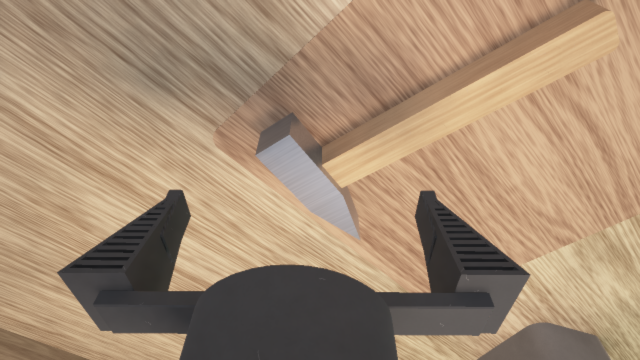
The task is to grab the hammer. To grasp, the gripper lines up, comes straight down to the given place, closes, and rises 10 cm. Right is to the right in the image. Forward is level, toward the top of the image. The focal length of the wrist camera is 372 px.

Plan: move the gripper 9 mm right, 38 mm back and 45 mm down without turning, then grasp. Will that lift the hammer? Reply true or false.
false

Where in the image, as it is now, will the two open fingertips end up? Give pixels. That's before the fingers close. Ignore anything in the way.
(236, 198) and (406, 198)

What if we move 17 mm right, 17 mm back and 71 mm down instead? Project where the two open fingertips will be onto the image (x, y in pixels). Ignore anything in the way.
(252, 145) and (418, 145)

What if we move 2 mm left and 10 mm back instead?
(187, 219) and (408, 220)

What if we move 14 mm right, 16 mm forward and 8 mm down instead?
(216, 164) and (452, 164)

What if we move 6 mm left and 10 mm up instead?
(167, 219) and (408, 220)

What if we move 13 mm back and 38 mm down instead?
(212, 172) and (400, 172)

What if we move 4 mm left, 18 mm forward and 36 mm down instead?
(192, 126) and (402, 126)

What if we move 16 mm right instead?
(221, 203) and (451, 204)

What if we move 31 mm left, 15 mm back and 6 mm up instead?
(125, 233) and (347, 234)
